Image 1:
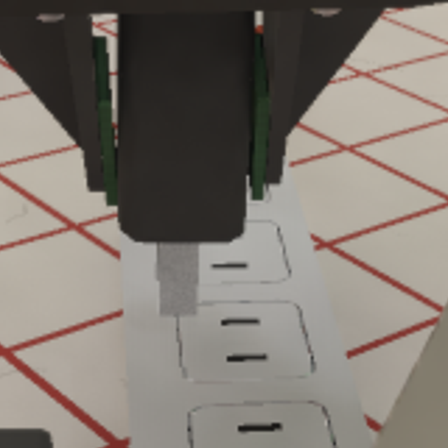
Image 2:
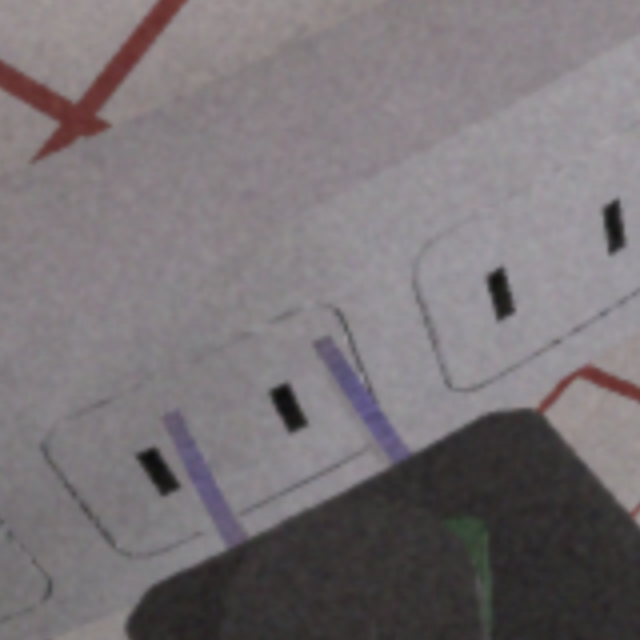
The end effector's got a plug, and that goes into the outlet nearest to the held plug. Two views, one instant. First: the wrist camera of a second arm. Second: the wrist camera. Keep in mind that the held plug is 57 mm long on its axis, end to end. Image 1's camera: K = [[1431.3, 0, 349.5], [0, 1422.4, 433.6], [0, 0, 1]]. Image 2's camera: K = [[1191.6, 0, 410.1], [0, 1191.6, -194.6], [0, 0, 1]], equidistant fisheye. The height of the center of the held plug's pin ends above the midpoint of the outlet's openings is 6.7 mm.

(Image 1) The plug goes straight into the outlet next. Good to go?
Not yet. Tilt the plug's tail end 2.8° left, pivoting on its tip. Shift the plug 11.5 mm right and 3.2 mm closer to the camera. Then guide it straight in.

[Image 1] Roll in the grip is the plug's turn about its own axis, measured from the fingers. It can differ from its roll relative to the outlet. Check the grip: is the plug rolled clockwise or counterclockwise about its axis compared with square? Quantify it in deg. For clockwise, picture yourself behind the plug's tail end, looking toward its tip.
0.0°

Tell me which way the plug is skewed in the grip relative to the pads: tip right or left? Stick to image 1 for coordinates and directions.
left
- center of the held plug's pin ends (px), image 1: (175, 297)
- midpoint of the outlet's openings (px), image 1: (243, 339)
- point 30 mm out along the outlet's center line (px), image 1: (243, 178)
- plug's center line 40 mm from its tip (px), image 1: (181, 70)
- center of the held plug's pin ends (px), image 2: (254, 395)
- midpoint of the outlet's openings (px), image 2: (224, 440)
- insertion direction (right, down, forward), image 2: [-0.47, -0.28, 0.84]
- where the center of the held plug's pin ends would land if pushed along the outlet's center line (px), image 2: (224, 342)
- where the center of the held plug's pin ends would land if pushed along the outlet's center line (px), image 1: (176, 330)

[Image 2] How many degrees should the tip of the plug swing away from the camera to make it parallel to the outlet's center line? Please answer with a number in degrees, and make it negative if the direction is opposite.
2.8
